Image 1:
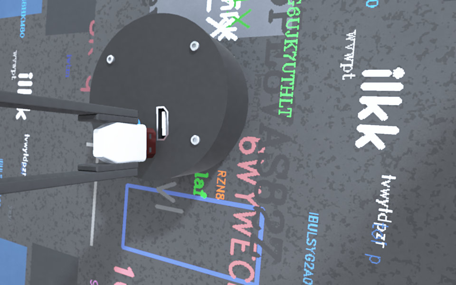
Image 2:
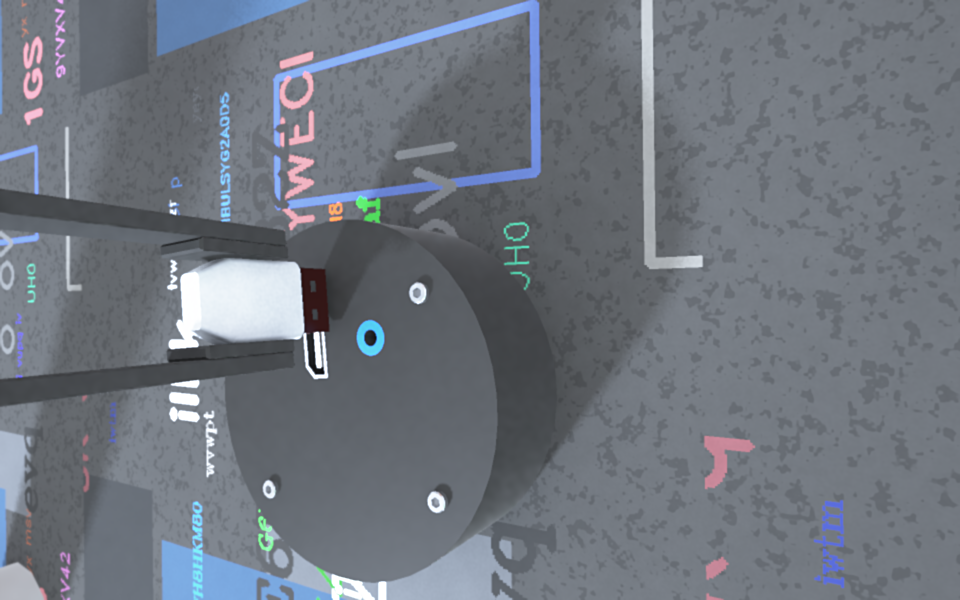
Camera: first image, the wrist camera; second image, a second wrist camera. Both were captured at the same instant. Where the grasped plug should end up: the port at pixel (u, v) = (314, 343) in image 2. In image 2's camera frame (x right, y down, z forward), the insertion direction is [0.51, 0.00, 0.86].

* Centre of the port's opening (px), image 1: [162, 123]
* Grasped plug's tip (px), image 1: [152, 143]
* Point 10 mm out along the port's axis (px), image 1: [148, 121]
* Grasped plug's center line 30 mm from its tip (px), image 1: [102, 142]
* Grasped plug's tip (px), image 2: [321, 301]
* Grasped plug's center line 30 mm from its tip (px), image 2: [199, 301]
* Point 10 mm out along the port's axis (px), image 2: [280, 346]
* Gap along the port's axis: 1.6 mm
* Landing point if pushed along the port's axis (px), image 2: [326, 301]
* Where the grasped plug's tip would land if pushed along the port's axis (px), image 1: [154, 143]

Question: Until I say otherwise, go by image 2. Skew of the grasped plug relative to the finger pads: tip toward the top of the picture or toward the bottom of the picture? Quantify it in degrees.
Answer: 0 degrees

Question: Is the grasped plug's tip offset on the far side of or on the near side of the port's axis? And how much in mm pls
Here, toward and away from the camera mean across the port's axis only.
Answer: Near side, 4.2 mm

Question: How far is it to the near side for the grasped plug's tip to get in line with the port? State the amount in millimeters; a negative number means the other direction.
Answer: -4.2

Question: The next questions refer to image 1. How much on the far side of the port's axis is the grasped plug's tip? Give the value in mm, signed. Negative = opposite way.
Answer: 4.1

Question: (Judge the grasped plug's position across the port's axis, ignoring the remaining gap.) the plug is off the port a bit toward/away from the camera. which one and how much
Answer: away, 4.1 mm
